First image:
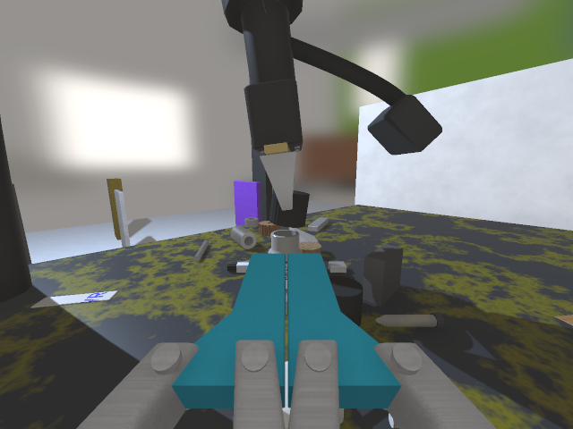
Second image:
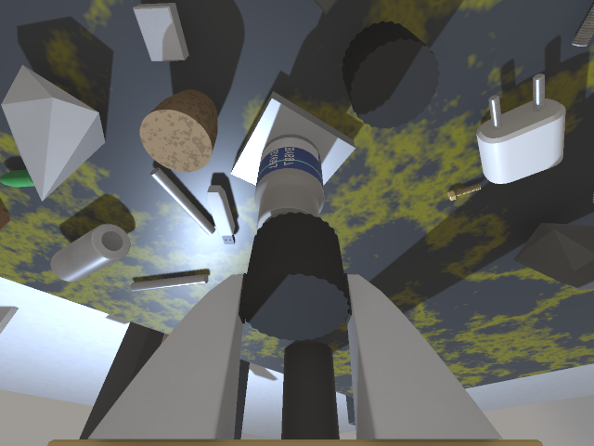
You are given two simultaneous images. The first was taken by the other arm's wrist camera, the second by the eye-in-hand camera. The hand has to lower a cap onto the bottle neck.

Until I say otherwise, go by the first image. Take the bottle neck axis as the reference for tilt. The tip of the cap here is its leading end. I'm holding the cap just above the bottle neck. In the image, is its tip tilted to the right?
No
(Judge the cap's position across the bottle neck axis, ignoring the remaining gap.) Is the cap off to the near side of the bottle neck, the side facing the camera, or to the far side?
near
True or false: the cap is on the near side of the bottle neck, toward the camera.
True
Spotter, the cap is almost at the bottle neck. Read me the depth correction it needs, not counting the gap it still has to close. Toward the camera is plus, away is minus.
-3.7 mm
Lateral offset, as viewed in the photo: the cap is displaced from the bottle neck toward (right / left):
Right
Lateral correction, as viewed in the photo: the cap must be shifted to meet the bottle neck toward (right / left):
Left
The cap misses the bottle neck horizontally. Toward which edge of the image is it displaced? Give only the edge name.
right
